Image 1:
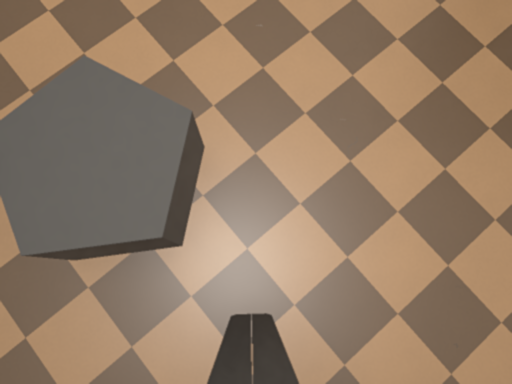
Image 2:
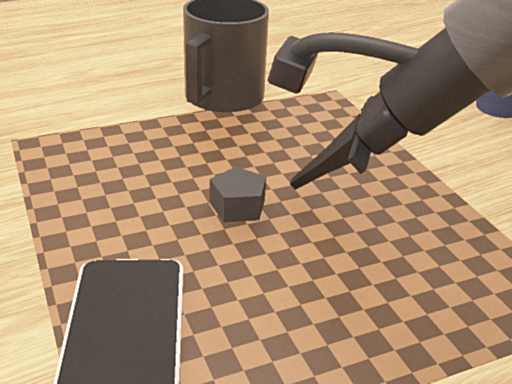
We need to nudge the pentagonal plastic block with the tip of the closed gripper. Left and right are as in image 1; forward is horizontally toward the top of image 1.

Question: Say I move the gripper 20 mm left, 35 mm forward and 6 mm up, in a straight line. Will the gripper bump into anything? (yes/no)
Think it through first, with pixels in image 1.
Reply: Path of the gripper's tip: (251, 322) to (166, 172)
Height above the table: 9 mm to 15 mm
After 25 mm, a finger hits the pentagonal plastic block at (164, 238).
Answer: yes

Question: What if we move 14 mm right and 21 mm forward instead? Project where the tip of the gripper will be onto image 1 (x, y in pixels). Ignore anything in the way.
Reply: (307, 232)

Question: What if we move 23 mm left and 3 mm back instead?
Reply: (151, 337)

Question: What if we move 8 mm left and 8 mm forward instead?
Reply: (218, 286)

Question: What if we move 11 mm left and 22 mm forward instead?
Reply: (206, 230)
